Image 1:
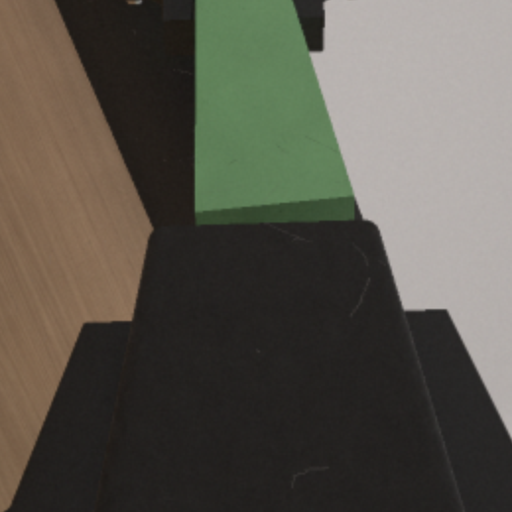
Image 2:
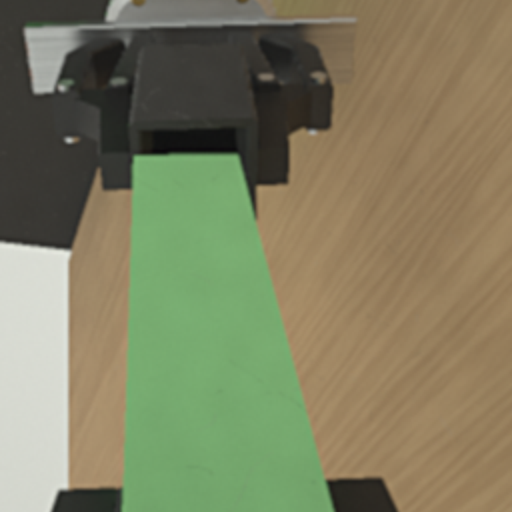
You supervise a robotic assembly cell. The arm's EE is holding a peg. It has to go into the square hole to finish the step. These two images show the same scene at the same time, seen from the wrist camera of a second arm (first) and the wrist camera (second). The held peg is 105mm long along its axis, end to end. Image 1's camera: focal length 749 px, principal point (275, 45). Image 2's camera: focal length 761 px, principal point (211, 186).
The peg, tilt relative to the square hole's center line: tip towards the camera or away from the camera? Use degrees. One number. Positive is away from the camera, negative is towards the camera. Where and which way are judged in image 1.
4.6
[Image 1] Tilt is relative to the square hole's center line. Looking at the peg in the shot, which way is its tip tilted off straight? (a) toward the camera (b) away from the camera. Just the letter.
b
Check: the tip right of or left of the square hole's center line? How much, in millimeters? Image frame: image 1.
2.3 mm right
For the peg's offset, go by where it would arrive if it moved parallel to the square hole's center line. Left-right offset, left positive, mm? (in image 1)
-2.3 mm
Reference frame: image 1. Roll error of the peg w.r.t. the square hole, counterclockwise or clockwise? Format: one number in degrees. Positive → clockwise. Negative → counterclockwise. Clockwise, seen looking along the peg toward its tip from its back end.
2.8
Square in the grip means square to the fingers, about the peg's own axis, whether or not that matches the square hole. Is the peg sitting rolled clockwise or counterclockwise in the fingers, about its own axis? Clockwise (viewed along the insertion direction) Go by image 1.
Clockwise
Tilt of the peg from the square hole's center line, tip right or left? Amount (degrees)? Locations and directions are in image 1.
2.7° right
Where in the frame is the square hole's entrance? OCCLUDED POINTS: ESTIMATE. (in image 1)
(266, 318)
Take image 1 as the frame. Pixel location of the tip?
(279, 266)
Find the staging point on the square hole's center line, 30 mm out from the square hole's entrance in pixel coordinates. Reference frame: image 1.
(260, 200)
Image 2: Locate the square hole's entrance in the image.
(195, 175)
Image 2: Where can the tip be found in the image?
(185, 201)
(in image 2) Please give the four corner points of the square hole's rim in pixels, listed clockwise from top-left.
(140, 131), (246, 127), (246, 217), (146, 220)
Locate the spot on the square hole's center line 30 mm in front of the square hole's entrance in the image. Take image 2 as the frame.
(196, 247)
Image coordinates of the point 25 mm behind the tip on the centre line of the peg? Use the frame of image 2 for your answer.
(191, 259)
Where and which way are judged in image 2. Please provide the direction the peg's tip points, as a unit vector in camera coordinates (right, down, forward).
[-0.08, -0.44, 0.89]
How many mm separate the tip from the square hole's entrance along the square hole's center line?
11.4 mm
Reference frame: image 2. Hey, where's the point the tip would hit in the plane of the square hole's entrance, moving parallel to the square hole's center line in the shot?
(185, 176)
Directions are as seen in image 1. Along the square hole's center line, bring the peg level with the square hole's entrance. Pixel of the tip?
(283, 318)
